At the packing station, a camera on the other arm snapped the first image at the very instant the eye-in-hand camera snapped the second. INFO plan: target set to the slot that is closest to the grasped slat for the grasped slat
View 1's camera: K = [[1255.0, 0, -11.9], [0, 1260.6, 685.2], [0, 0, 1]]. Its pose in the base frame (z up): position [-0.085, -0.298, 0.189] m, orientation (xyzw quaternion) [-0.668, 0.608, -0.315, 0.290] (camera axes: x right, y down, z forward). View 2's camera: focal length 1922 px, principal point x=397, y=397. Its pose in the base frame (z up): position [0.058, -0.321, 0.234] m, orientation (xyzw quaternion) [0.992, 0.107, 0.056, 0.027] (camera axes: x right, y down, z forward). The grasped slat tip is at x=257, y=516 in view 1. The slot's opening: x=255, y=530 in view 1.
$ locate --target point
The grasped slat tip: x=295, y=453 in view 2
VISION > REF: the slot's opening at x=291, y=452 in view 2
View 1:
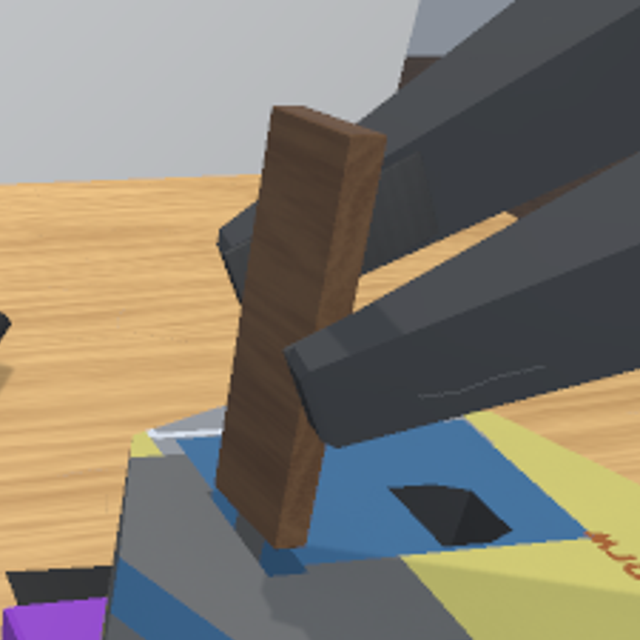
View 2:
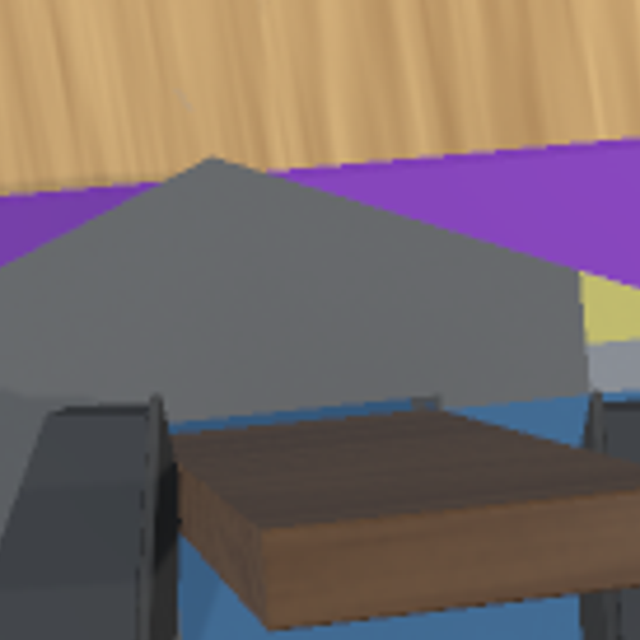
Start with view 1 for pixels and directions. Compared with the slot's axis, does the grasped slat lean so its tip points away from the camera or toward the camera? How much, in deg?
6° toward
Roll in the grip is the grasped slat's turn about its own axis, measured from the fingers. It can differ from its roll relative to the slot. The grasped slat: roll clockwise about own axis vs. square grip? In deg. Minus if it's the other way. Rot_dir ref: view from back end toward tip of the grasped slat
-4
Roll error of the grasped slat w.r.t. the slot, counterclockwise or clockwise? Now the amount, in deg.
1° clockwise
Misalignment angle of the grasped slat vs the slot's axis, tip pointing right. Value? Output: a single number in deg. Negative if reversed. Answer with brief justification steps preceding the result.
Tip at x=257, y=516
50 mm back along its center line: x=325, y=127
If it were straight, that would be at x=346, y=140
The difference has a component of 24.2 px left
At about 8.75 px/mm, that's 24.2 / 8.75 = 2.8 mm
Its back end leans asin(2.8 / 50) = 3° that way, so its tip points right
Answer: +3
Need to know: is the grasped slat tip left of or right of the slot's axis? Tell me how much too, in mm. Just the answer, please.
0.1 mm left
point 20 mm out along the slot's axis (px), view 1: x=286, y=399
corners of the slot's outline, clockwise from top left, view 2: x=132, y=426, x=440, y=394, x=448, y=476, x=141, y=509
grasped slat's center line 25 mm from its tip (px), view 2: x=370, y=492
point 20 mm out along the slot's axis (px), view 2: x=308, y=482
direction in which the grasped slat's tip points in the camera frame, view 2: [-0.23, -0.06, 0.97]
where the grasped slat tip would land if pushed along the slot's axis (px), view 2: x=293, y=450
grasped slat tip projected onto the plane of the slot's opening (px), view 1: x=254, y=529
